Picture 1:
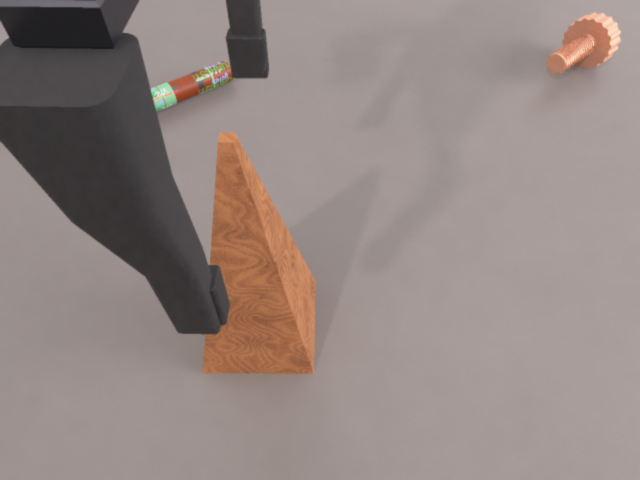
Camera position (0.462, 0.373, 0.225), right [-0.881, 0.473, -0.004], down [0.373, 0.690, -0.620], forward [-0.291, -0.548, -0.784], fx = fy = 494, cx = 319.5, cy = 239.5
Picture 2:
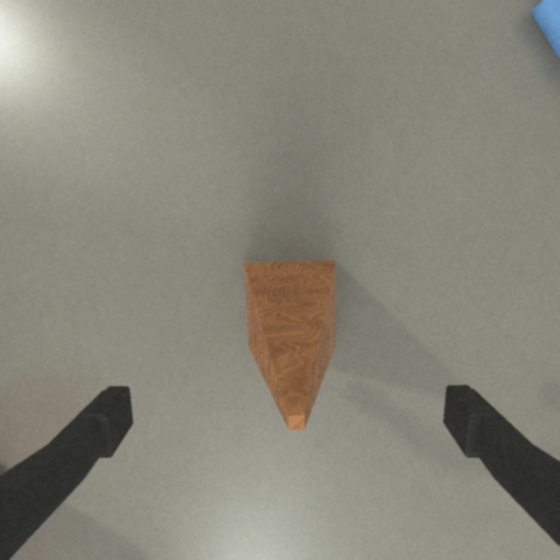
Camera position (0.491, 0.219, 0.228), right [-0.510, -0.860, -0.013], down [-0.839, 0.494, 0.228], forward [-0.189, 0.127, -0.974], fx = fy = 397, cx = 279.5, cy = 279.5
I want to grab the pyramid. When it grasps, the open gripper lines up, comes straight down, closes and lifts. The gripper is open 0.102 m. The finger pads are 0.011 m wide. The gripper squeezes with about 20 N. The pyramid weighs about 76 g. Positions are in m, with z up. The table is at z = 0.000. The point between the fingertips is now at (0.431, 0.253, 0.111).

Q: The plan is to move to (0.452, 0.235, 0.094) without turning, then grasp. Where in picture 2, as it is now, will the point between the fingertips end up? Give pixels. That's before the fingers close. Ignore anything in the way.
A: (301, 308)

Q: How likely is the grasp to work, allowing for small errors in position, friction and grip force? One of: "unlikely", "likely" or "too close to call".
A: unlikely
